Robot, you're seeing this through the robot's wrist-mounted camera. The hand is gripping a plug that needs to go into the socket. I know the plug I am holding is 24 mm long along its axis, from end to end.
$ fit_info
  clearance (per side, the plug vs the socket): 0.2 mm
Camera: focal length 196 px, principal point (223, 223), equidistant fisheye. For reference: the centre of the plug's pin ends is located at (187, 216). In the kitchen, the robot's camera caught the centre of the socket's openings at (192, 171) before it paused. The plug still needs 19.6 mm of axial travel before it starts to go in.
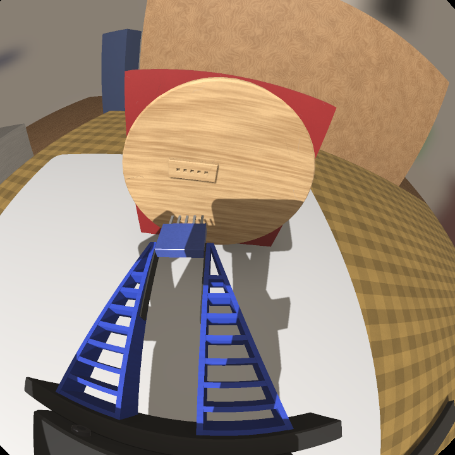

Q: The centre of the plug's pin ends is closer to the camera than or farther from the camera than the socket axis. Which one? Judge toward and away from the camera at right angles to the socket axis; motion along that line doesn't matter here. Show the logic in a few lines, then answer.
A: Tip at (187, 216), socket at (192, 171)
Gap along the axis ≈ 19.6 mm
Pushed straight in, it lands at (192, 190)
Its miss has a component of 18.8 px farther from the camera
Scale that way ≈ 1.59 px/mm
Offset = 18.8 / 1.59 = 11.8 mm
Answer: farther

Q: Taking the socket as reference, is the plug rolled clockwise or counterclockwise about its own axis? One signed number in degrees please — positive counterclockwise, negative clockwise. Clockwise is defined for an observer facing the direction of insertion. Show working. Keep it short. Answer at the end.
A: Across its tip, its midline runs from (171, 216) to (203, 216)
Matched to the socket, that would run from (171, 214) to (203, 218)
So it's rolled about 9° counterclockwise
Answer: 9

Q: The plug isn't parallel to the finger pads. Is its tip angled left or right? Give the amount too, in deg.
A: left, 1°

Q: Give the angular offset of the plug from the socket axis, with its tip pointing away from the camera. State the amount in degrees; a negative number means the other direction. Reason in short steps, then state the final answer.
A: Tip at (187, 216)
20 mm back along its center line: (180, 246)
If it were straight, that would be at (181, 251)
The difference has a component of 4.4 px closer to the camera
At about 1.49 px/mm, that's 4.4 / 1.49 = 3.0 mm
Its tail end leans asin(3.0 / 20) = 9° that way, so its tip points farther from the camera
Answer: 9

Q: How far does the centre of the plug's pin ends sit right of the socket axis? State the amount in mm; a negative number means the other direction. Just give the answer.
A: 2.4

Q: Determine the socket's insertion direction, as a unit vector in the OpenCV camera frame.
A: [0.00, -0.72, 0.69]

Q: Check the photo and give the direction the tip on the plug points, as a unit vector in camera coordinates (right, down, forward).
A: [-0.01, -0.61, 0.79]
